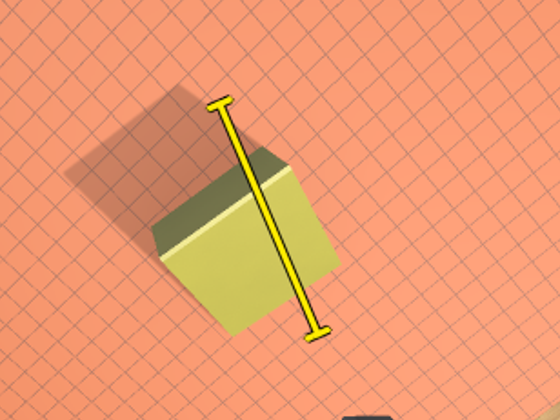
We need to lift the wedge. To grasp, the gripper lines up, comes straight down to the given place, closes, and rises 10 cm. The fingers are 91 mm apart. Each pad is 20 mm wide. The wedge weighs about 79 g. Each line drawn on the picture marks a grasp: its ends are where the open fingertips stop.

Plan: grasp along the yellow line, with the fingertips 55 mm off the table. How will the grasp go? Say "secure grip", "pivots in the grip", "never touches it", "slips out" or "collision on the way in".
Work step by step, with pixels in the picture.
Open fingertips: (219, 103) and (317, 334)
Way in: clear.
Between the pads: nothing. They close 9 mm short of it.
Answer: never touches it
